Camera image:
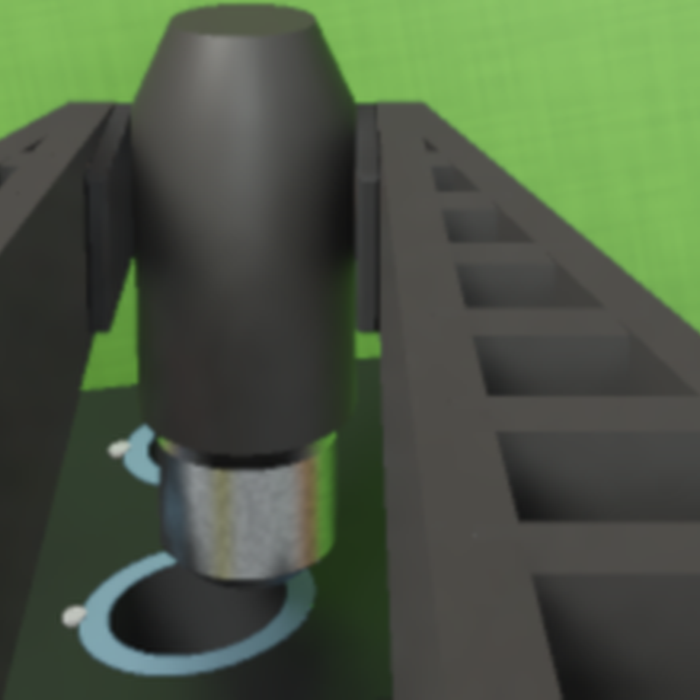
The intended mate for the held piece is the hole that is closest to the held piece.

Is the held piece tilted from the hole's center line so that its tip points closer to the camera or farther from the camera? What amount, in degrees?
2° farther

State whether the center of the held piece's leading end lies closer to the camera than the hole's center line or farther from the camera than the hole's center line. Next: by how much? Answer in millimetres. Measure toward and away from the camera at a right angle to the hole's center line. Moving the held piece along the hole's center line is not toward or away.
1 mm closer

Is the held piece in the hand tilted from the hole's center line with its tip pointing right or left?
left

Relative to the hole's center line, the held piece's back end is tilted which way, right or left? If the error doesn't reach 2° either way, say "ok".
right

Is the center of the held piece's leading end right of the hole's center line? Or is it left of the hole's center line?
right

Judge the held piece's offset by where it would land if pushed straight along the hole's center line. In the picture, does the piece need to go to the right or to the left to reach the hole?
It needs to go to the left.
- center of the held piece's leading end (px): (248, 555)
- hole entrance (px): (197, 604)
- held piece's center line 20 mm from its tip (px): (246, 336)
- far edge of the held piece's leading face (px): (243, 523)
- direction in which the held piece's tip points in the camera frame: [0.00, 0.98, 0.19]
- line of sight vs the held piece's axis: 60°
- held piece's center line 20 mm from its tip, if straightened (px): (217, 336)
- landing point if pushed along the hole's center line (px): (255, 601)
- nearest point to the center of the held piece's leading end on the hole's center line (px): (190, 558)
